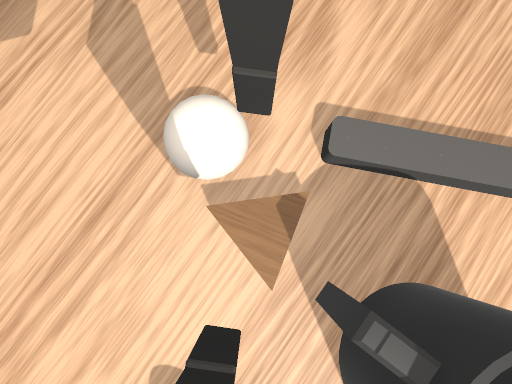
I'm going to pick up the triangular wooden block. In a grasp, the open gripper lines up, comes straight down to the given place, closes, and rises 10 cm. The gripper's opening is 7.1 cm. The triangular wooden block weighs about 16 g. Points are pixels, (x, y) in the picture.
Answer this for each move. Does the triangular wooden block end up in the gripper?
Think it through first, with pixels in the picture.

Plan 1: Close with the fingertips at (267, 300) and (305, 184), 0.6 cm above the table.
Way in: clear.
The fingers overlap it by 1.2 cm from their tips.
Width at the pads: 5.7 cm
Once gripped, the pads press on it head-on.
Weight: about 16 g
Center of mass: (262, 228), 1.6 cm horizontally from the middle of where it's gripped
The pads can hold that.
Answer: Yes.
